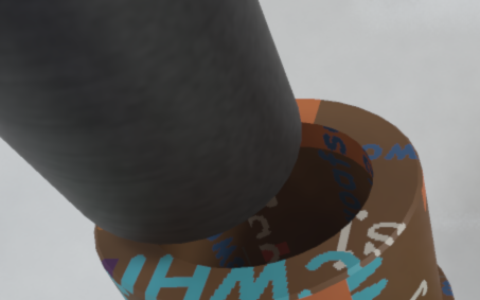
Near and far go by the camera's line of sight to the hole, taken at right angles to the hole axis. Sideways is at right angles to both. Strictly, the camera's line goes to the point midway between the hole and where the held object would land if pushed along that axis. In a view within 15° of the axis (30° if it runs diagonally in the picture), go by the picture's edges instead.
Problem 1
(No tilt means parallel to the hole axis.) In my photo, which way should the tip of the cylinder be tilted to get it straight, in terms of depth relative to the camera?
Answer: Toward the camera
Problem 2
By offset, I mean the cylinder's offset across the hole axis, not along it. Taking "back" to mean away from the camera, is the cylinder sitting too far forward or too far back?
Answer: too far back
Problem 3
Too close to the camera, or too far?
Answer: Too far.
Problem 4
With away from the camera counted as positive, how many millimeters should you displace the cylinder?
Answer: -3 mm
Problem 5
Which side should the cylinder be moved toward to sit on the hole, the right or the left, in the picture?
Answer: right
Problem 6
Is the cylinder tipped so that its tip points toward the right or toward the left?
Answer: Its tip points toward the right.
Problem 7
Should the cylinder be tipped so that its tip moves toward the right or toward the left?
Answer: Its tip should move toward the left.
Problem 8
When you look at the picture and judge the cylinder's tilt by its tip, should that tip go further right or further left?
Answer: The tip should go further left.
